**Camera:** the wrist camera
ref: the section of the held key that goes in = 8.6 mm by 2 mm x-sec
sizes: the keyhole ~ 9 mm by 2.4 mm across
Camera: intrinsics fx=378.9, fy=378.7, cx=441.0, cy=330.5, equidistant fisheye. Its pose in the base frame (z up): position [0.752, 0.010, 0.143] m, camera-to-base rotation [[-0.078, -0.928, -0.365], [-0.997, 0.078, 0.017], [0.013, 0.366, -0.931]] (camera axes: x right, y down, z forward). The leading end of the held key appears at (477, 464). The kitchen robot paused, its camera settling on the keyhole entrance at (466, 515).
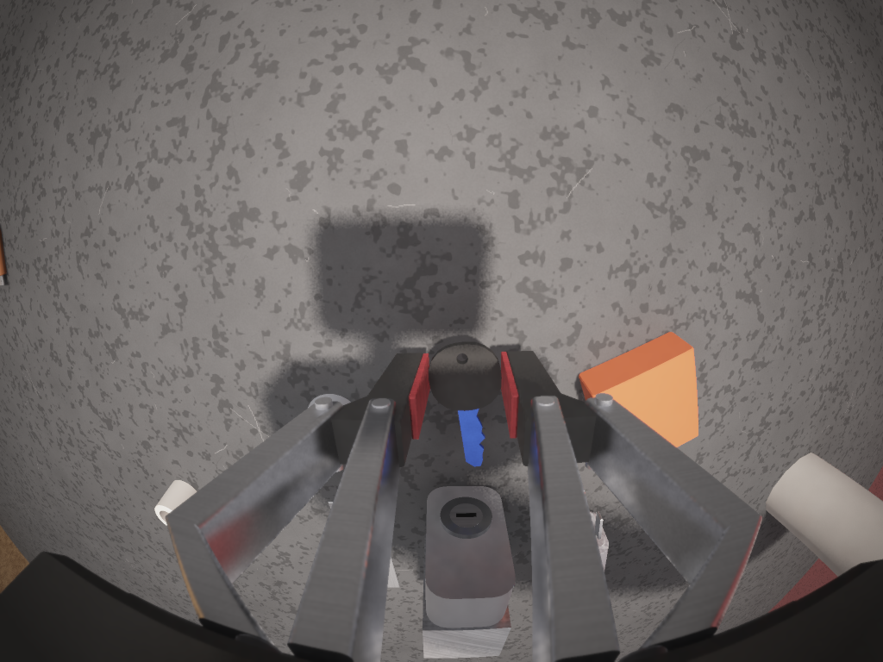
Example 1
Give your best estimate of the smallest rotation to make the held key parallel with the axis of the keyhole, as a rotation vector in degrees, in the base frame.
[0, -4, -10]

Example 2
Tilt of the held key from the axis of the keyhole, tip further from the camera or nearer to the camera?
Nearer

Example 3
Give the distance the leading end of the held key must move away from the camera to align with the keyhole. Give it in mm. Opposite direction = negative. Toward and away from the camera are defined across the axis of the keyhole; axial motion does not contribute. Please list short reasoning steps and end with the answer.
Tip at (477, 464), keyhole at (466, 515)
Gap along the axis ≈ 29.3 mm
Pushed straight in, it lands at (472, 512)
Its miss has a component of 3.2 px further from the camera
Scale that way ≈ 1.64 px/mm
Offset = 3.2 / 1.64 = 2.0 mm
So: -2.0

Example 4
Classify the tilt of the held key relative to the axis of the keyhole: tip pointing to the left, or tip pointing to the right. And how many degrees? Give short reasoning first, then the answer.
Tip at (477, 464)
50 mm back along its center line: (460, 348)
If it were straight, that would be at (487, 351)
The difference has a component of 26.6 px to the left
At about 2.95 px/mm, that's 26.6 / 2.95 = 9.0 mm
Its tail end leans asin(9.0 / 50) = 10° that way, so its tip points to the right
So: 10° right

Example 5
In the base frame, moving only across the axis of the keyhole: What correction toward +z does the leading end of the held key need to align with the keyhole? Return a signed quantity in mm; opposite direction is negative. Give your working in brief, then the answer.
Move to the right ≈ -2.6 mm, along [-0.10, -0.99, 0.14]
Move further from the camera ≈ -1.9 mm, along [-0.01, -0.14, -0.99]
z: -2.6 × 0.14 + -1.9 × -0.99 = 1.5 mm
So: 1.5

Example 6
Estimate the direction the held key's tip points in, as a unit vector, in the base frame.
[-0.99, -0.07, 0.08]

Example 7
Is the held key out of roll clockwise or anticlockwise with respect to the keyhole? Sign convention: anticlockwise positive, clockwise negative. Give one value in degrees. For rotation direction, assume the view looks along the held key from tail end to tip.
-4

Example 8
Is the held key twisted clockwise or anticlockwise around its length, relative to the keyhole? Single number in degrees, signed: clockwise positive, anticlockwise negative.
4

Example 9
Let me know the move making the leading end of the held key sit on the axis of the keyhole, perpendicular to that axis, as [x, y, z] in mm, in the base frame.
[0.3, 2.9, 1.5]

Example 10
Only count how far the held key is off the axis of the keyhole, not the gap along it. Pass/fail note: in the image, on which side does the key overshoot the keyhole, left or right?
Right

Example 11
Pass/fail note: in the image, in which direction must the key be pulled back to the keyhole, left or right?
Left

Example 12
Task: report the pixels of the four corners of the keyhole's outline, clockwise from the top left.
(455, 513), (476, 512), (476, 516), (456, 517)

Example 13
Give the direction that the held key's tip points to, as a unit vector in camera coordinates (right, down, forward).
[0.15, 0.94, 0.29]
